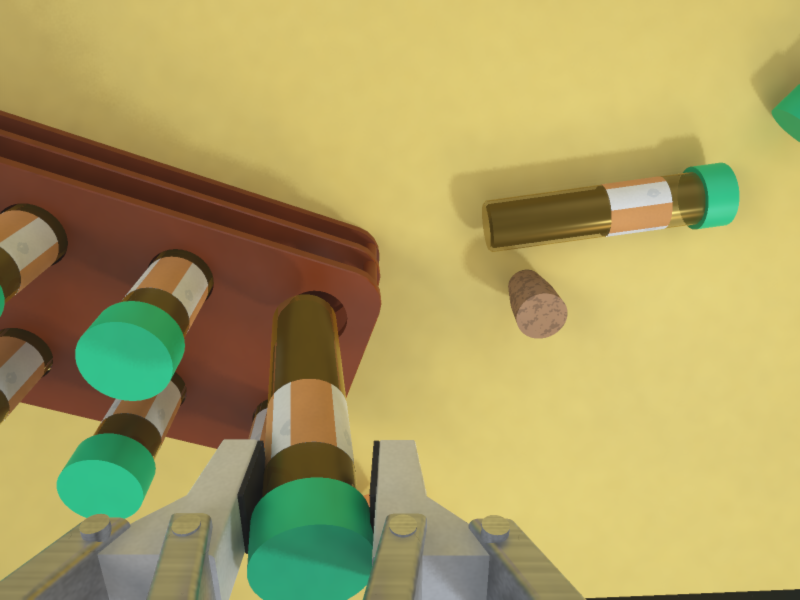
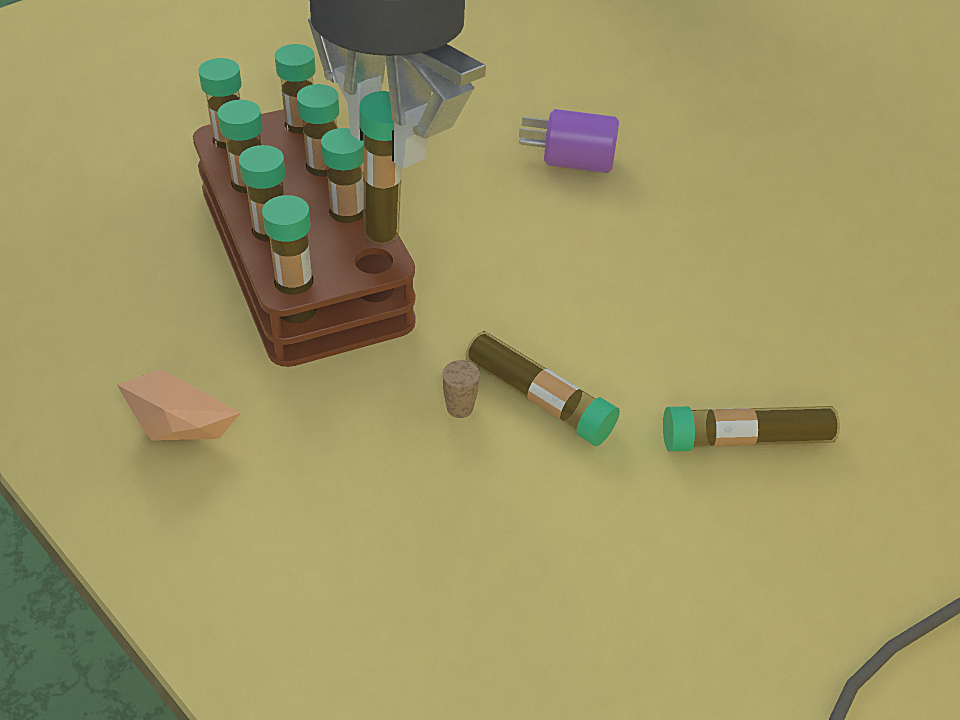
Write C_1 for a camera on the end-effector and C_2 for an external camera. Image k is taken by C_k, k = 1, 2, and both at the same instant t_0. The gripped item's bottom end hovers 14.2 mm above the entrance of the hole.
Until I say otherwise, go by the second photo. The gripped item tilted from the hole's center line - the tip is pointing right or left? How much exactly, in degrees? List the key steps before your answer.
Tip at (381,233)
50 mm back along its center line: (382,164)
If it were straight, that would be at (378,157)
The difference has a component of 4.0 px right
At about 2.01 px/mm, that's 4.0 / 2.01 = 2.0 mm
Its tail end leans asin(2.0 / 50) = 2° that way, so its tip points left
Answer: 2° left

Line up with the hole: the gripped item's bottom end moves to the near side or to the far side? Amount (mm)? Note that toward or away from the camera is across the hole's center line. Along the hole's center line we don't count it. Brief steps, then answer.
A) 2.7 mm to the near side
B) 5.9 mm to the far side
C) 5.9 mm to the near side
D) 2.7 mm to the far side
The second photo: tip at (381,233), hole at (373,260)
The first photo: tip at (304,320), hole at (316,318)
Let g be the gap along the axis, d the offset away from the second photo's camera, and s the offset to the right in the second photo
s ≈ 4.6 mm
In the second photo it looks 14.5 mm out along the axis: 0.74 g + 0.67 d = 14.5
In the first photo it looks -3.3 mm across the axis (right is positive): -0.9 d + 0.44 s = -3.3
Solving: g = 14.2 mm, d = 5.9 mm
Answer: C

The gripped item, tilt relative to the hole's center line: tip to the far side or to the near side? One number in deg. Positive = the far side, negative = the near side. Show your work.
If it were straight, the gripped item would be seen about 49° from end-on
It's seen about 43° from end-on
Its tail end leans 49 - 43 = 6° to the near side, so its tip points to the far side
Answer: 6
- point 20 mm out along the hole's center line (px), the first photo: (310,350)
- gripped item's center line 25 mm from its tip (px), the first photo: (306,368)
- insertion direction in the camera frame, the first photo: [-0.05, -0.45, 0.89]
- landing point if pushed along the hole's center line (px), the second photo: (382,253)
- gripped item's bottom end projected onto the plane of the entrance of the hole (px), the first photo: (308,299)
